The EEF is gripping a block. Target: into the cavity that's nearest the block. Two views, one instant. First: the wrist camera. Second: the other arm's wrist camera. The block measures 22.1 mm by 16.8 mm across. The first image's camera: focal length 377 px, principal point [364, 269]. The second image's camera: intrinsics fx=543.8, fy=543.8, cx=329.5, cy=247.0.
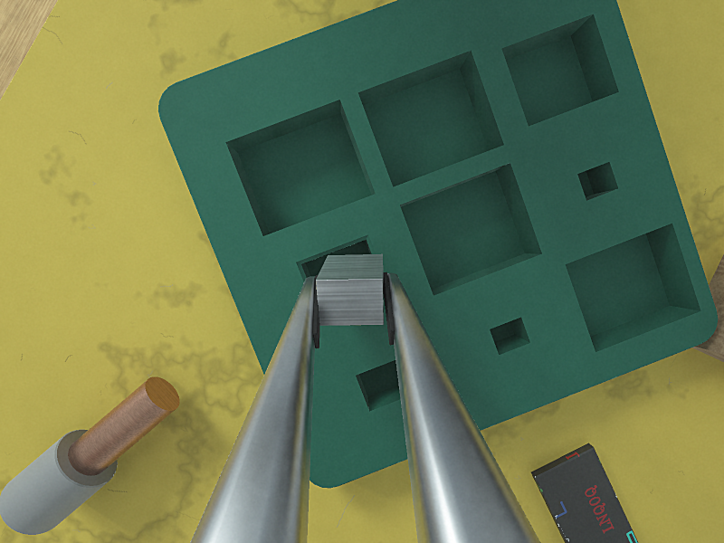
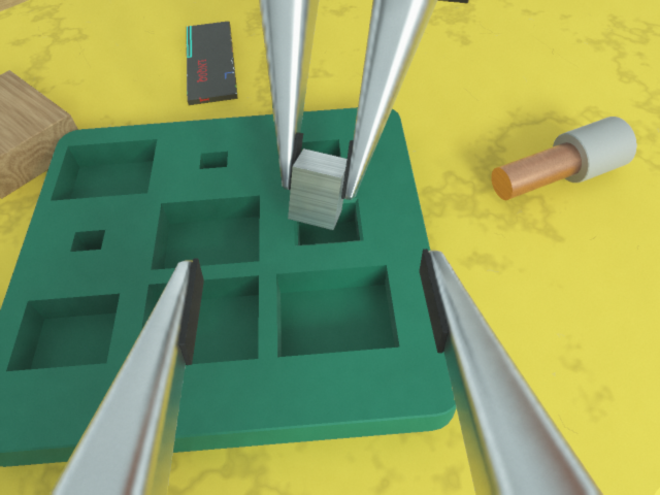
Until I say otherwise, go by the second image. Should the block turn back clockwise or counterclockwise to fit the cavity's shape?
counterclockwise
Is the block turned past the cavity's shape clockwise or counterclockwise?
clockwise
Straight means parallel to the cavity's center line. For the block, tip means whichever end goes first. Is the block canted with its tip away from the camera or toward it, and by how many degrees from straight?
Tip toward the camera, 13.1°
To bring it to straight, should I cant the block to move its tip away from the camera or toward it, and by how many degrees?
Tip away from the camera, 13.1°
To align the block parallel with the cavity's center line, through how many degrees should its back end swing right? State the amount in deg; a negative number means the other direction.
-10.2
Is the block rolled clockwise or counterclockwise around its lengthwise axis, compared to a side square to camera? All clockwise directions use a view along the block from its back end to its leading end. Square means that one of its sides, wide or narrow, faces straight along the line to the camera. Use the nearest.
Clockwise
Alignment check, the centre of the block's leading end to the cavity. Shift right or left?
Right
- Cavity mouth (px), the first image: [343, 278]
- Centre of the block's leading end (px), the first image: [356, 274]
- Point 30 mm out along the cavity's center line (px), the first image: [342, 285]
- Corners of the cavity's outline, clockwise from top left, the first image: [300, 264], [366, 239], [386, 292], [321, 317]
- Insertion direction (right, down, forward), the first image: [-0.04, -0.05, 1.00]
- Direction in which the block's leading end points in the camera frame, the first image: [0.05, -0.32, 0.95]
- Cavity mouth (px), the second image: [327, 221]
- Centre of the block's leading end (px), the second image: [315, 214]
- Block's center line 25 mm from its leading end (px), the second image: [321, 169]
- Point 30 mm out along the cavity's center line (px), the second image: [324, 178]
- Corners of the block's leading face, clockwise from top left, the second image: [298, 200], [341, 210], [333, 230], [287, 218]
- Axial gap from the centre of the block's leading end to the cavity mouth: 5.9 mm
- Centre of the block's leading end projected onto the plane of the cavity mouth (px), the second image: [316, 222]
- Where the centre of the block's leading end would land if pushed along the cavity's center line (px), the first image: [355, 273]
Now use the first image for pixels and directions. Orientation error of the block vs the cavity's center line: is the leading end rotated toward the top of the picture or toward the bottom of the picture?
Up
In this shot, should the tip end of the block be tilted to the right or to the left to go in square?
It should be tilted to the left.
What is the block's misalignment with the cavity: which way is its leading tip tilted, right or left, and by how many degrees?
Right, 4.8 degrees
